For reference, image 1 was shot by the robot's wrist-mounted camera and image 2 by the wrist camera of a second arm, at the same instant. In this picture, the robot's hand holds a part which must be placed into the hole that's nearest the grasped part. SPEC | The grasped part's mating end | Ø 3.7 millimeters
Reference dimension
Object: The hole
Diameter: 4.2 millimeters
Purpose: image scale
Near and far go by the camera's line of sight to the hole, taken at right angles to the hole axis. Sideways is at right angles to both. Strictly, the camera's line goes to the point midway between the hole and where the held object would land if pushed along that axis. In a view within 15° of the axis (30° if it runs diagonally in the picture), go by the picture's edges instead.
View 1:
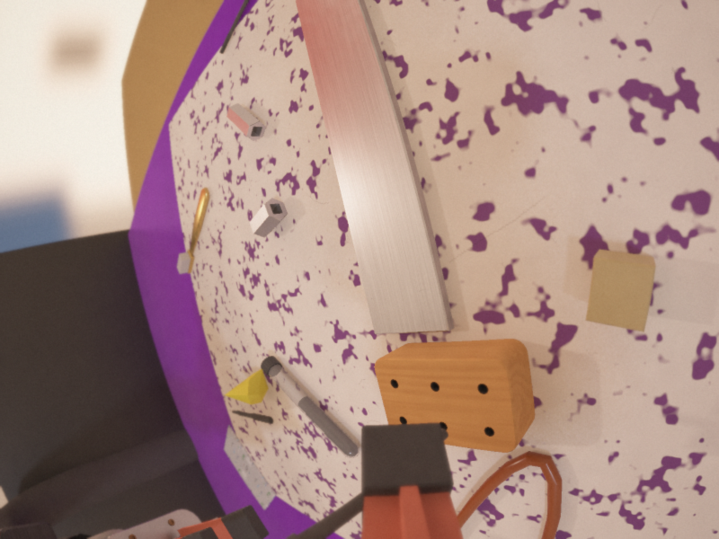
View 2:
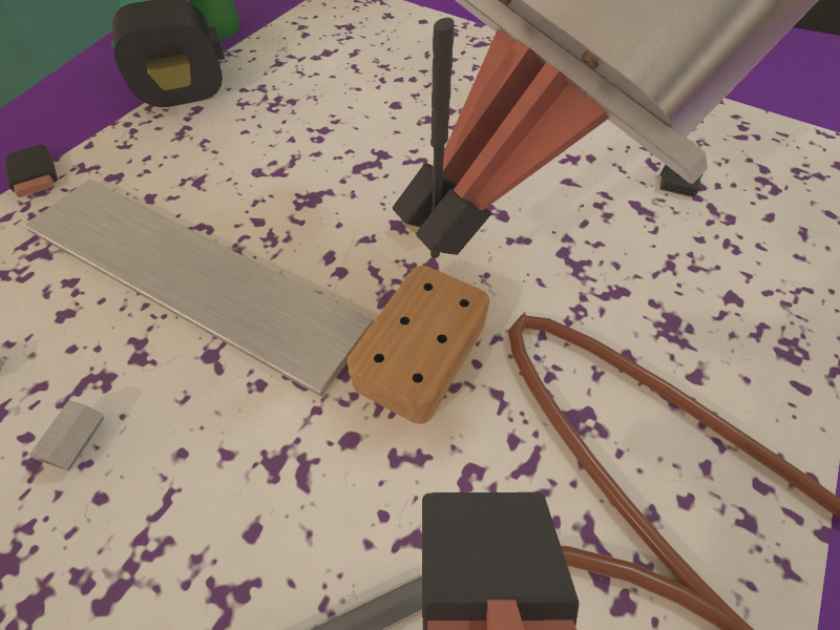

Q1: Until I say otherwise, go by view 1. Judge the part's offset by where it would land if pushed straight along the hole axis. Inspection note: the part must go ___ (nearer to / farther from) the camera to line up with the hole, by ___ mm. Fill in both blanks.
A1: Nearer to, 3.1 mm
